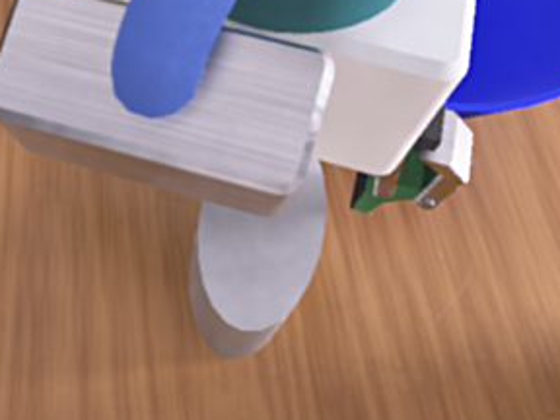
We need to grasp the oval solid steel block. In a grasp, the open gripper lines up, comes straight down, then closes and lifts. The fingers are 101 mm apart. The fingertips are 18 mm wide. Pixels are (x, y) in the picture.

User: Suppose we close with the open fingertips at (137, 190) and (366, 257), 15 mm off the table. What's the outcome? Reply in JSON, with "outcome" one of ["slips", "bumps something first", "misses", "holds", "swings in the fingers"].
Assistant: {"outcome": "holds"}
